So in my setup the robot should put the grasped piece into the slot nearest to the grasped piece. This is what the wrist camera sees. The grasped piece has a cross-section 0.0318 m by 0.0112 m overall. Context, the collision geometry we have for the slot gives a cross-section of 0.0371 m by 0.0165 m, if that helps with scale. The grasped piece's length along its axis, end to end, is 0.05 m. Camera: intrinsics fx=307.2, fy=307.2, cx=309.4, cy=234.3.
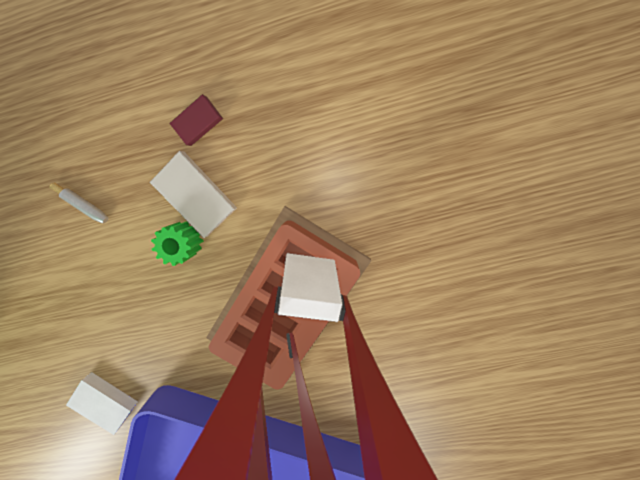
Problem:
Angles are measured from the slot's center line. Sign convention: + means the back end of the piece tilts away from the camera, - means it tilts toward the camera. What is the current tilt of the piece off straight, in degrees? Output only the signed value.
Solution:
+10
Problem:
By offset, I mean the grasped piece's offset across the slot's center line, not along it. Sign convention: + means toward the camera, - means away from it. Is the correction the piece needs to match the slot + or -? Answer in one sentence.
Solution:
The correction is -.
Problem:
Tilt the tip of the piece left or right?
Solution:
Right
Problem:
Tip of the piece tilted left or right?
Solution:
Left
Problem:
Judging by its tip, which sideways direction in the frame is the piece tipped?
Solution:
Left
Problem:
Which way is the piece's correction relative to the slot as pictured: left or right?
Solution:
Left
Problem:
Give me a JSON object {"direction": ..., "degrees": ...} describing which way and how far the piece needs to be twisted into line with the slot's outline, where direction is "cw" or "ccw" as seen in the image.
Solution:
{"direction": "cw", "degrees": 22}
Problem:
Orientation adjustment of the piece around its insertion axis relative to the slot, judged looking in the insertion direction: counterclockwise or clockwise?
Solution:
clockwise
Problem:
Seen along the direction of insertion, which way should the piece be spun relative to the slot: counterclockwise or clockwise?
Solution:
It should be spun clockwise.
